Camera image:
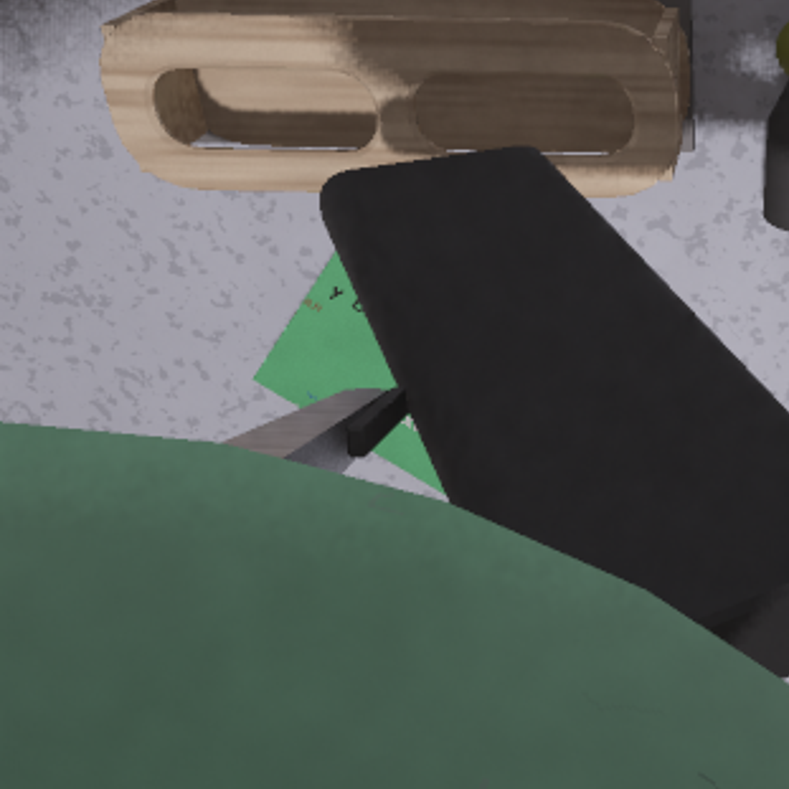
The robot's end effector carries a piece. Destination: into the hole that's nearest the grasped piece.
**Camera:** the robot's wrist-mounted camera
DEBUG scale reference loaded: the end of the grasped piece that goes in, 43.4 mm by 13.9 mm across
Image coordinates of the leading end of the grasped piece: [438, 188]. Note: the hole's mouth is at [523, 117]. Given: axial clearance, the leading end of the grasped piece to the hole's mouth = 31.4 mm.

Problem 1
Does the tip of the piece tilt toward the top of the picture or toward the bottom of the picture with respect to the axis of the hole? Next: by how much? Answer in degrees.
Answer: 1 deg up
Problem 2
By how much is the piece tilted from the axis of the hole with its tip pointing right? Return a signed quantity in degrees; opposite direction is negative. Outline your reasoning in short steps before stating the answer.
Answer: Tip at [438, 188]
50 mm back along its center line: [520, 305]
If it were straight, that would be at [340, 324]
The difference has a component of 164.4 px right
At about 6.38 px/mm, that's 164.4 / 6.38 = 25.8 mm
Its back end leans asin(25.8 / 50) = 31° that way, so its tip points left
=> -31
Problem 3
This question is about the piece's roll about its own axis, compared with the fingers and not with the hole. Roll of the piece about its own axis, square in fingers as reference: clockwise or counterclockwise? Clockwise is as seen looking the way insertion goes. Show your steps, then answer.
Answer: Across its tip, its midline runs from [324, 206] to [542, 172]
Square in the fingers, that would run from [325, 211] to [542, 167]
So it's rolled about 3° clockwise
=> clockwise
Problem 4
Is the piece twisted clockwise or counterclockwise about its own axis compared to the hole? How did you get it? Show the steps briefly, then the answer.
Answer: Across its tip, its midline runs from [324, 206] to [542, 172]
Matched to the hole, that would run from [324, 210] to [542, 167]
So it's rolled about 3° clockwise
=> clockwise
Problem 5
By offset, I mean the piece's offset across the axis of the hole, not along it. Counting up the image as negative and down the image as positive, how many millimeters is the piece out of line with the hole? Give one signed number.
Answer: +2.7 mm
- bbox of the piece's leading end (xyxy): [323, 148, 542, 230]
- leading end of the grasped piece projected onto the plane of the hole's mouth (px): [481, 129]
